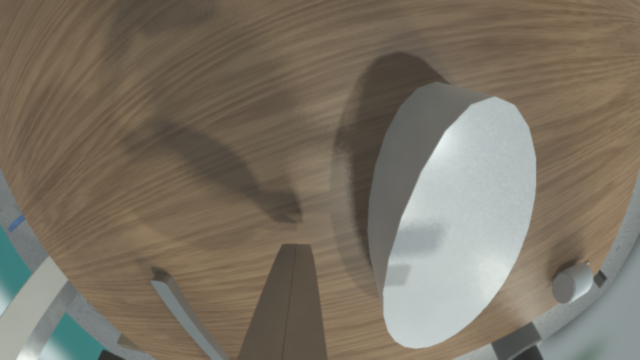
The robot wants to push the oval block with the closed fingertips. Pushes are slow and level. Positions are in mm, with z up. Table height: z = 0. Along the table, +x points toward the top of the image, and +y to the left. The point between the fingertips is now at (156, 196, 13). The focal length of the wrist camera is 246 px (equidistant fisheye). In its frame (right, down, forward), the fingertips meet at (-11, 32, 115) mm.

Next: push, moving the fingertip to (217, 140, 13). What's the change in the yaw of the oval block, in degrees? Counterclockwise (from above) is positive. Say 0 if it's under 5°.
-19
